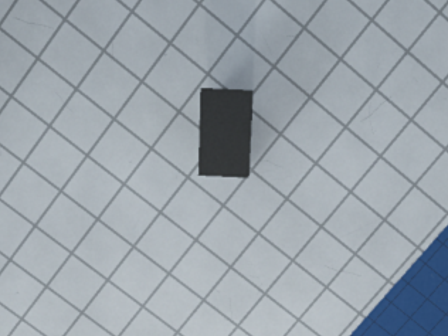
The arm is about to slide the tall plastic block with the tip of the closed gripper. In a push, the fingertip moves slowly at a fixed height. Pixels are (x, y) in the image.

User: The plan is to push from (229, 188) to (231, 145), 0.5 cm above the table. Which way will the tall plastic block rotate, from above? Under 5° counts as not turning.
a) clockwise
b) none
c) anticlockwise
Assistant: b

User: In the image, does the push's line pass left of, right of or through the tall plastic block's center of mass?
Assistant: Through it

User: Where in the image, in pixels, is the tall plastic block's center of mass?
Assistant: (228, 133)
